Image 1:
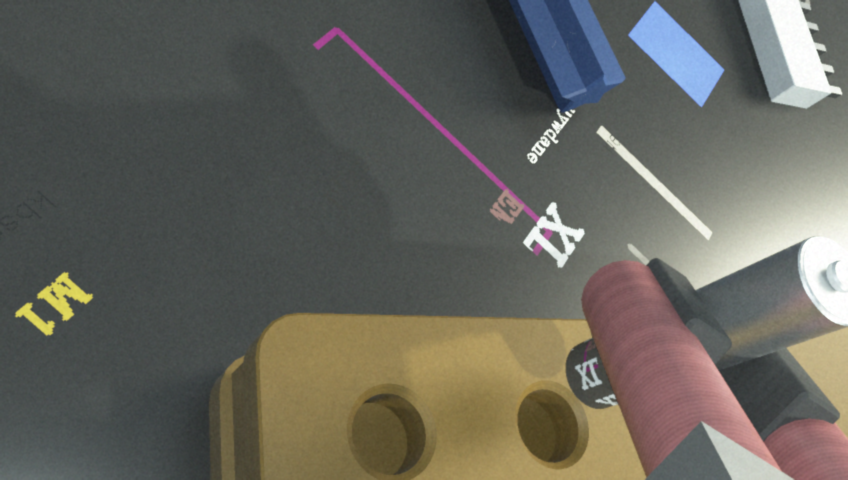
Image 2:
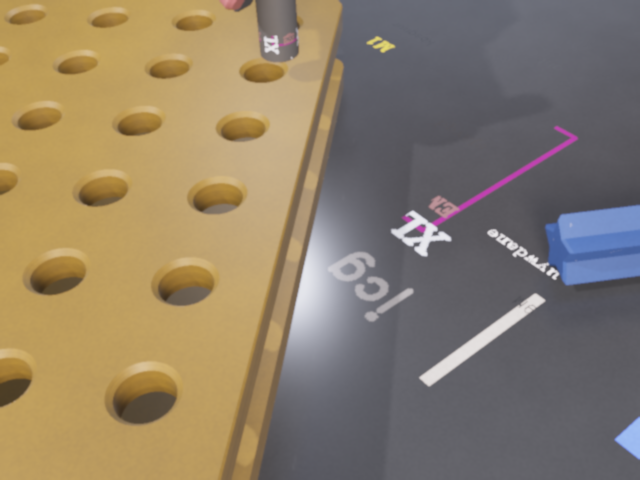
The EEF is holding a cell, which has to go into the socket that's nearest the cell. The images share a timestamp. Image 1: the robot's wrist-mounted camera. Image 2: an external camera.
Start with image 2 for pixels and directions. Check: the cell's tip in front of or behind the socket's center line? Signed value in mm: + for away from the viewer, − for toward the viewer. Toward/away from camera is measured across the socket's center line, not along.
-4.8

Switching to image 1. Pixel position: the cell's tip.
(592, 375)

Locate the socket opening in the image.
(552, 423)

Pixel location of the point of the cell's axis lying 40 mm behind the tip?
(806, 290)

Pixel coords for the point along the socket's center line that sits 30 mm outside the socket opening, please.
(687, 378)

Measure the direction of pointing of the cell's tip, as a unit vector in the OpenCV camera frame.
[-0.44, 0.38, 0.82]

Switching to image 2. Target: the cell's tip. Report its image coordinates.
(279, 53)

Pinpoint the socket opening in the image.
(263, 69)

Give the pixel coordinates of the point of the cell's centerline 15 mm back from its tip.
(275, 1)

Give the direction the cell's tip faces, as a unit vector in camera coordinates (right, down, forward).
[0.03, 0.73, 0.68]

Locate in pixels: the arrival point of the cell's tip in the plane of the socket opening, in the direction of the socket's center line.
(281, 77)

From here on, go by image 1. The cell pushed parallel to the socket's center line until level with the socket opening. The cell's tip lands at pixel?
(564, 386)

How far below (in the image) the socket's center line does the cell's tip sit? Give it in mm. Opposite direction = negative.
-4.8

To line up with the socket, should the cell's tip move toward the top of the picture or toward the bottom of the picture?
Down
